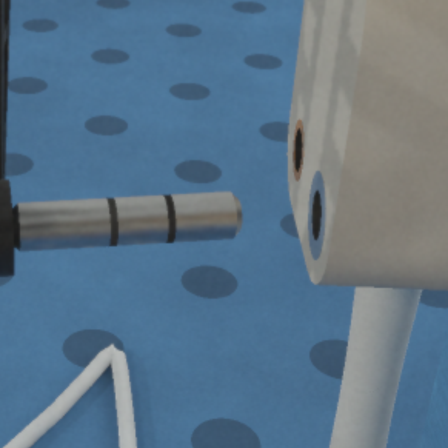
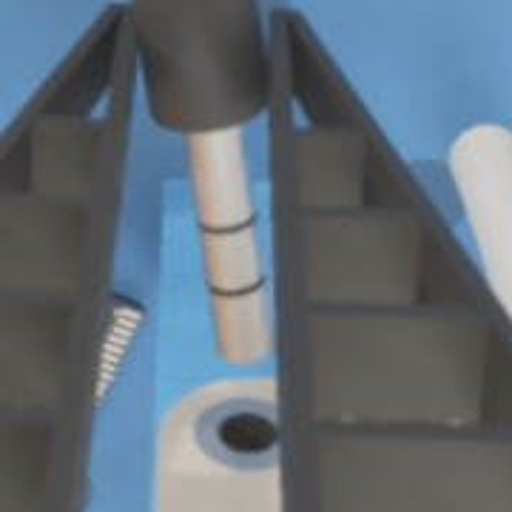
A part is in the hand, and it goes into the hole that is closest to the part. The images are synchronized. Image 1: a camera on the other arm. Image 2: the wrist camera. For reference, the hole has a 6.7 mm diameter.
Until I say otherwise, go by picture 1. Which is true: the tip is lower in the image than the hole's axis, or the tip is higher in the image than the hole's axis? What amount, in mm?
Lower, 0.4 mm
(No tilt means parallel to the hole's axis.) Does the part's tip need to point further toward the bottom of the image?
Yes
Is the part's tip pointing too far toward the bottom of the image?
No
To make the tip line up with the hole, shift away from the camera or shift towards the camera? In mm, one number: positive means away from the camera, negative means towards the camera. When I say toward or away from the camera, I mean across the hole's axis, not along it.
+0.6
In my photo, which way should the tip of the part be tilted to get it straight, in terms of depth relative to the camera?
Toward the camera
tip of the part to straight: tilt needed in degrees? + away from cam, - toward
-8°
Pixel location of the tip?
(237, 214)
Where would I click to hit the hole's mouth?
(316, 215)
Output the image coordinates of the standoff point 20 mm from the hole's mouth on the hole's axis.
(165, 209)
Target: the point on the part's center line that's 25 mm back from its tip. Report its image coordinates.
(49, 225)
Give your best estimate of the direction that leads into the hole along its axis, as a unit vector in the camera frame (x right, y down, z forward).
[1.00, 0.04, -0.03]
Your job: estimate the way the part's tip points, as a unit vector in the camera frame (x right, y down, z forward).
[0.99, -0.05, 0.12]
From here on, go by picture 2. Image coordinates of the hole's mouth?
(247, 433)
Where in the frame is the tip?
(246, 351)
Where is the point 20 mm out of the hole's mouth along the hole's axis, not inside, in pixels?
(257, 275)
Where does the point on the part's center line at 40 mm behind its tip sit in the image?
(196, 12)
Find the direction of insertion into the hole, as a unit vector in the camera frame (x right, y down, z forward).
[-0.05, 0.94, 0.32]
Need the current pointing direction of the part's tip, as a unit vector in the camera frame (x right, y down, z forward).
[0.12, 0.94, 0.32]
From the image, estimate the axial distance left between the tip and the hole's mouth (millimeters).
10.5 mm
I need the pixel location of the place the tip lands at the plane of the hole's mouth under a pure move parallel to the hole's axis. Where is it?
(241, 433)
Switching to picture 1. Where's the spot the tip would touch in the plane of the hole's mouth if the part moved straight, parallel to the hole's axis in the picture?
(317, 218)
